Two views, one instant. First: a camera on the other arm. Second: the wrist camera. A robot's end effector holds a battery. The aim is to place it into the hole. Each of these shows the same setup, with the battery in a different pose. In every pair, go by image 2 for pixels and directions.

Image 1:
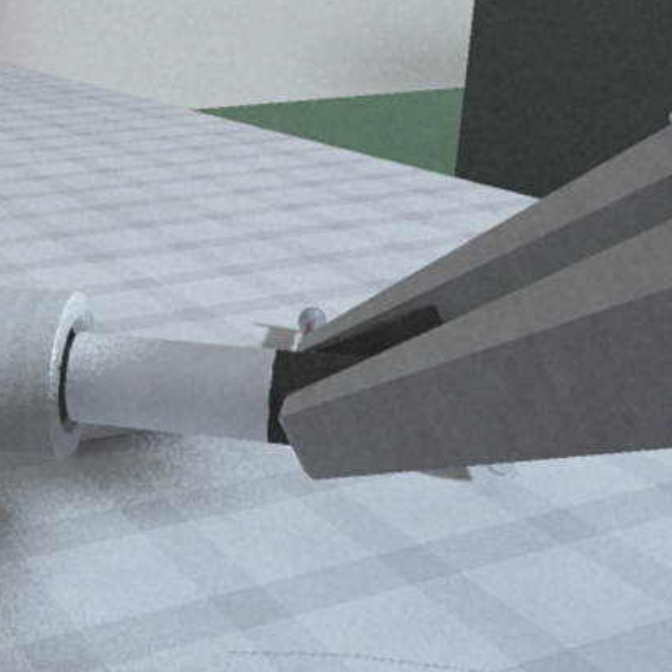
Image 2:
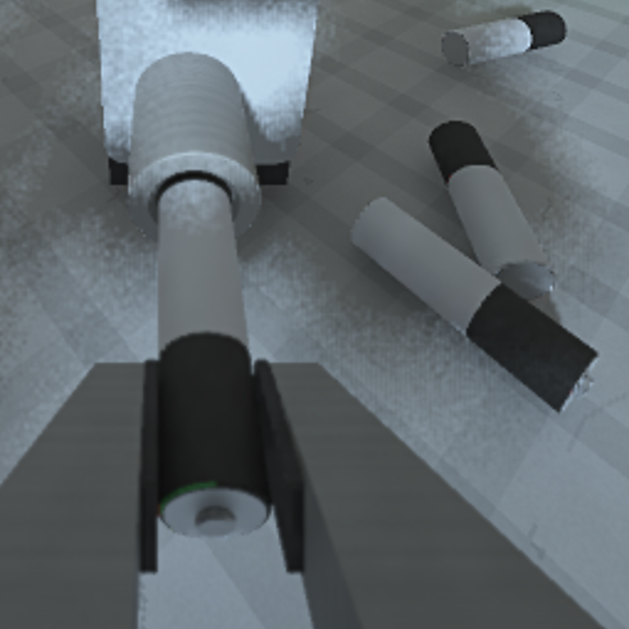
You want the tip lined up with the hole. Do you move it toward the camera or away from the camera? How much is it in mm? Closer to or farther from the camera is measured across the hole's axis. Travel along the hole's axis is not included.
0.0 mm

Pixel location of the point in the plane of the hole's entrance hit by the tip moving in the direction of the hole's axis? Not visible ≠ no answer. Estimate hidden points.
(194, 204)

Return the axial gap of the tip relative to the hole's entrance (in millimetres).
0.1 mm

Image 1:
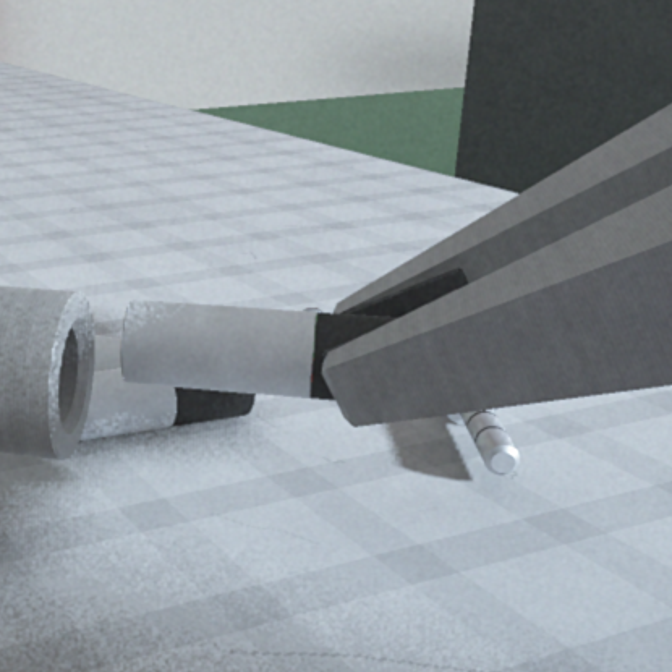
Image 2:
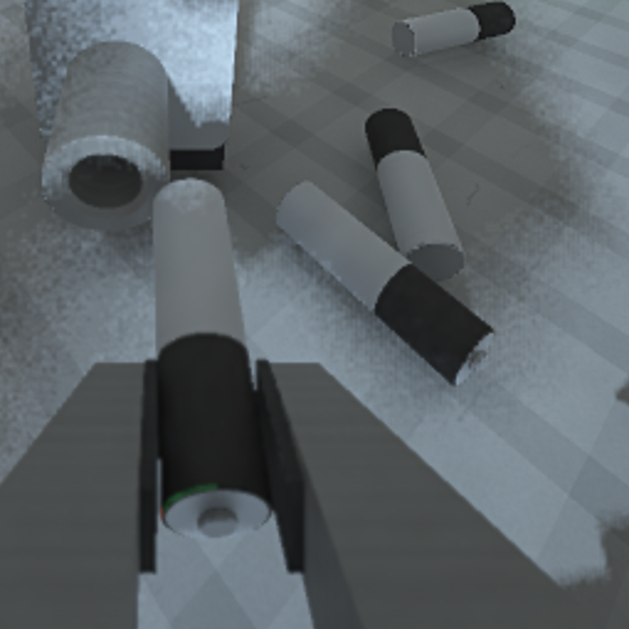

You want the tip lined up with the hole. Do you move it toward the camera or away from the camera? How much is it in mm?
away, 1.0 mm

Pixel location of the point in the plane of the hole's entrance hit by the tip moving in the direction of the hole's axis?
(187, 185)

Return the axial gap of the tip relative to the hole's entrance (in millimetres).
4.8 mm

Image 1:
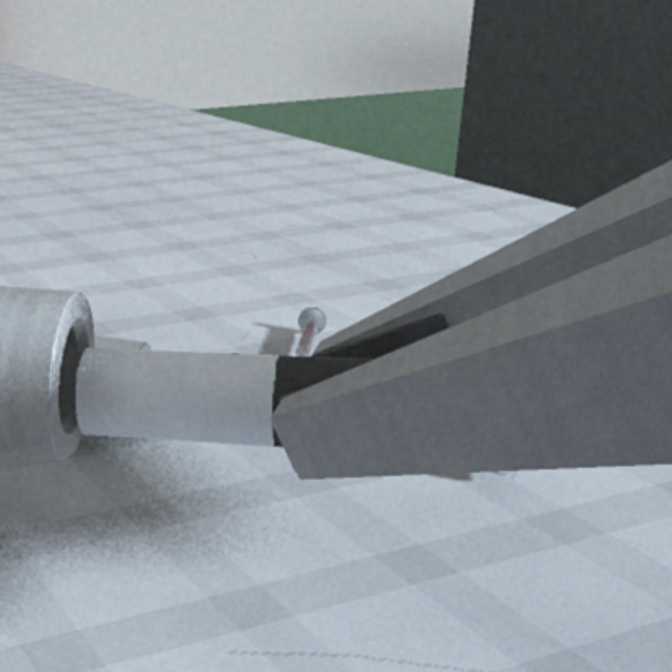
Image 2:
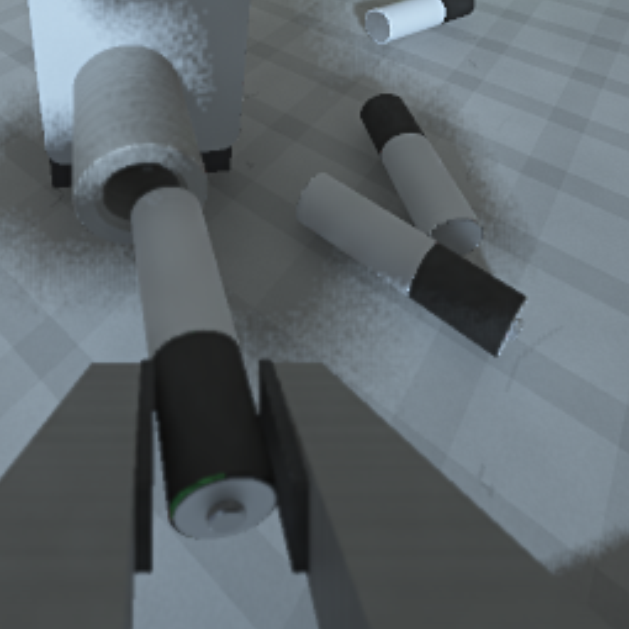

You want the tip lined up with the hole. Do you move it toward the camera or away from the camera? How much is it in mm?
toward, 4.9 mm

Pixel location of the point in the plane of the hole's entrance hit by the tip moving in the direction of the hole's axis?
(165, 211)

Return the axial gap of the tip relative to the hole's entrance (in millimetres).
0.5 mm

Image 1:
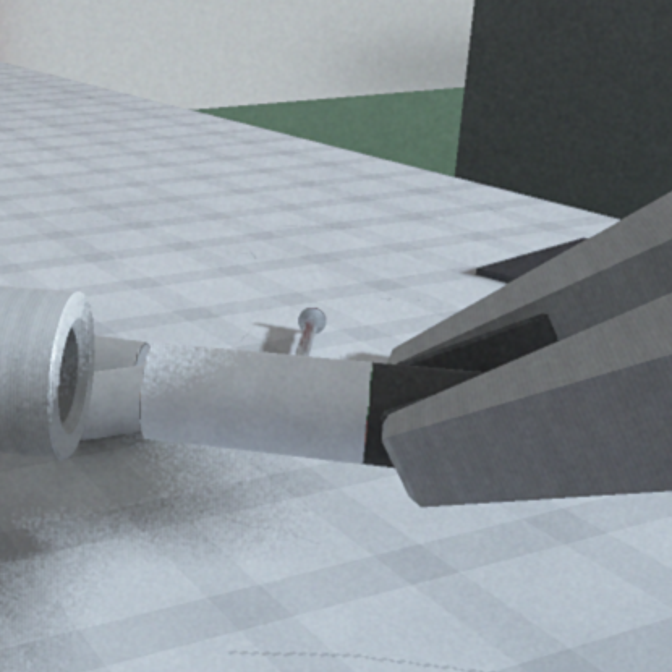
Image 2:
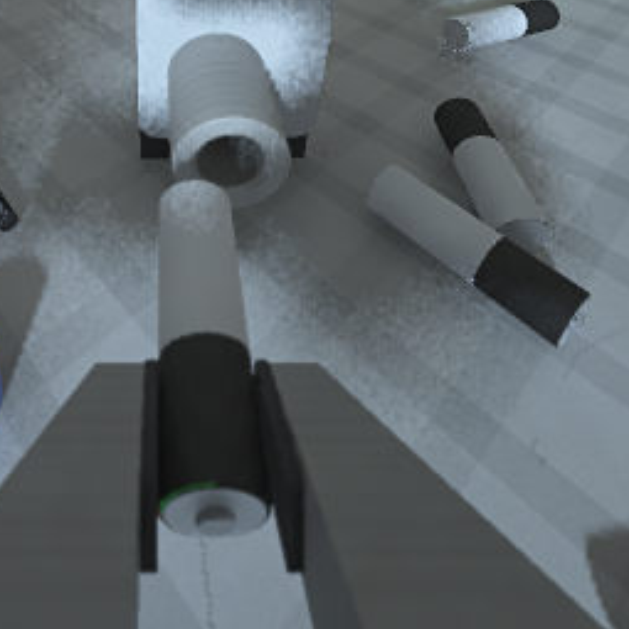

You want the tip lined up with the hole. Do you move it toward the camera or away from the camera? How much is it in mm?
away, 4.0 mm

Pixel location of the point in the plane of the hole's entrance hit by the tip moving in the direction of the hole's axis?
(190, 157)

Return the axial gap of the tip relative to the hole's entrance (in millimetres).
13.9 mm

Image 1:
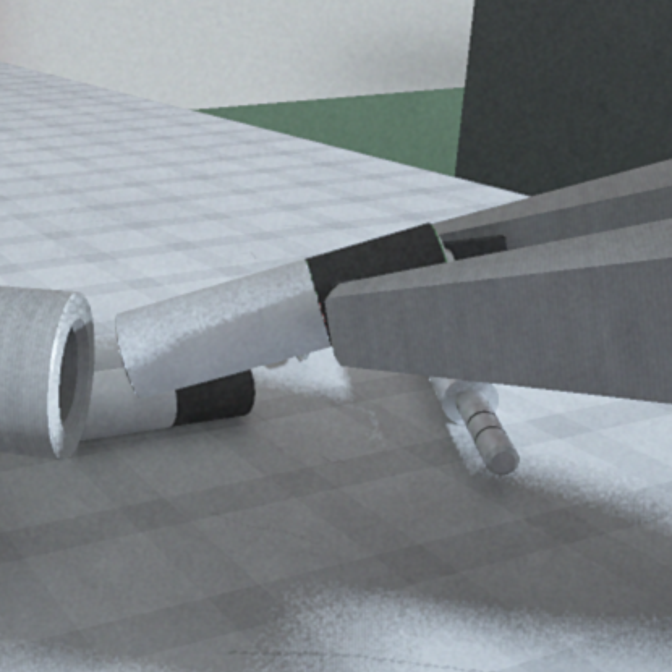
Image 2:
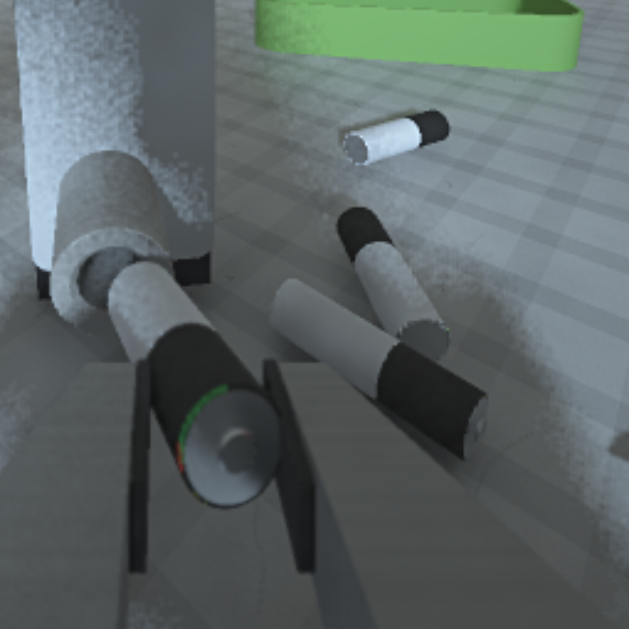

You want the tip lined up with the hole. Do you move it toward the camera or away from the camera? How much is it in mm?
away, 1.7 mm

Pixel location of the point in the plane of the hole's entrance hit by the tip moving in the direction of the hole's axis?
(138, 273)

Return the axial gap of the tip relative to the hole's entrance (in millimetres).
7.3 mm

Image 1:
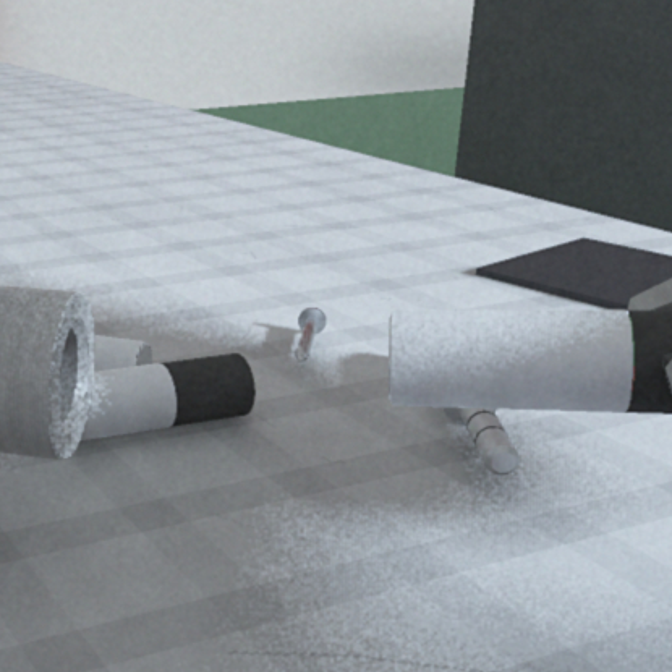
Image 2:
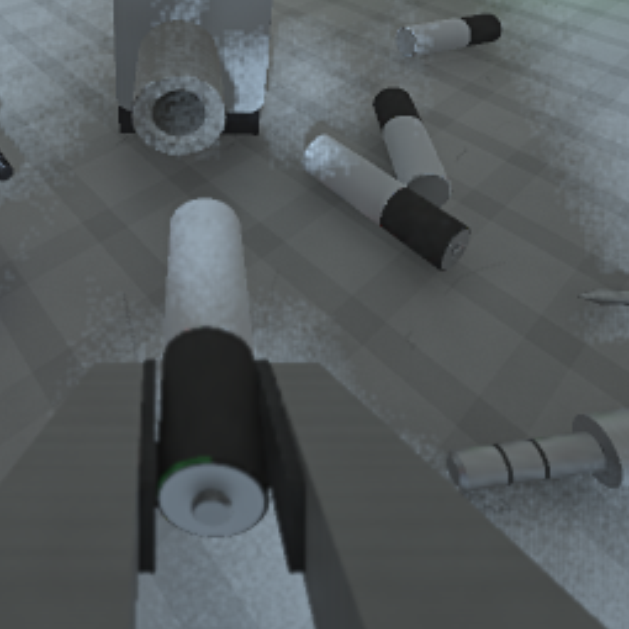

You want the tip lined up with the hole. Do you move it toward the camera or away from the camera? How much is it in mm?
away, 5.7 mm

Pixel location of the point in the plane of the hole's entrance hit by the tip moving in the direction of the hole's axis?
(197, 99)

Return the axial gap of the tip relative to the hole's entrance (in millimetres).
47.3 mm
